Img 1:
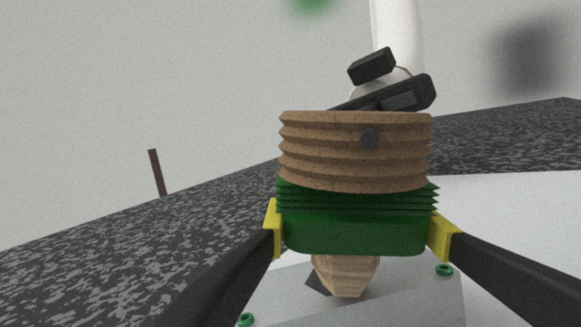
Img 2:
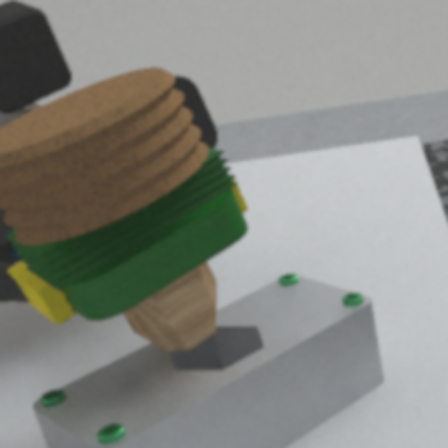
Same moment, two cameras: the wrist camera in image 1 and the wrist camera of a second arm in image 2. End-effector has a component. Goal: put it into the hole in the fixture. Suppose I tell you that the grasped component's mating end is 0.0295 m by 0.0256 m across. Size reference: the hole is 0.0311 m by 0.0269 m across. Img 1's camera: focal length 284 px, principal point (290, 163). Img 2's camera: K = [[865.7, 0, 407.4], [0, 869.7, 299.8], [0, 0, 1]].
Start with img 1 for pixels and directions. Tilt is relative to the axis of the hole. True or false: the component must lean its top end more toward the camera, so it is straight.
False
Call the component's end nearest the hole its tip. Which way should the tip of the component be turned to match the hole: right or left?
Right
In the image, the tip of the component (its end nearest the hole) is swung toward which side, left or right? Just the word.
left
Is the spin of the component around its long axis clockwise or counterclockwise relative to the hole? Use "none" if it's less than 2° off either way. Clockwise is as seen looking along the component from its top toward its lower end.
clockwise
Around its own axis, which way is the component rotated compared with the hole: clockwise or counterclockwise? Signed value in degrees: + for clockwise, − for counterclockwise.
8
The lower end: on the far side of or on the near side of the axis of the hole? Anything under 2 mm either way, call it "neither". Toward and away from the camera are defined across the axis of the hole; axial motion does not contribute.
near side
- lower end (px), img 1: (343, 284)
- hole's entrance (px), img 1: (335, 276)
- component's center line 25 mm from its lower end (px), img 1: (346, 231)
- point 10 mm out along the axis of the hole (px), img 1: (332, 257)
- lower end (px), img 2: (191, 333)
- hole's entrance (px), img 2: (216, 347)
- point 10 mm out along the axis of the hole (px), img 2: (209, 317)
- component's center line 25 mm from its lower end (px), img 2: (154, 265)
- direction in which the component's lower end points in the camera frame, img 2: [0.31, 0.82, 0.48]
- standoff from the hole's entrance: 2.0 mm
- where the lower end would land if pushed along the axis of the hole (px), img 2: (193, 339)
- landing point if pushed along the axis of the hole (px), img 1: (344, 289)
